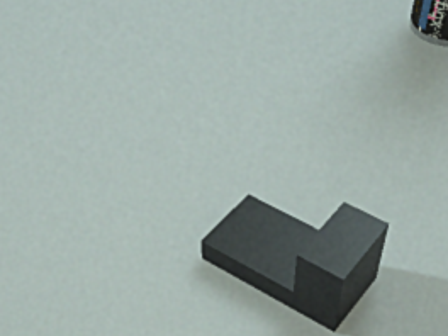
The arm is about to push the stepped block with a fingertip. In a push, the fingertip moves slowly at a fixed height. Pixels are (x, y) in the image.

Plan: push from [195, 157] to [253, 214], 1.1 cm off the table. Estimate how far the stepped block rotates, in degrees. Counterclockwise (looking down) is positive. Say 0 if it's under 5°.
0
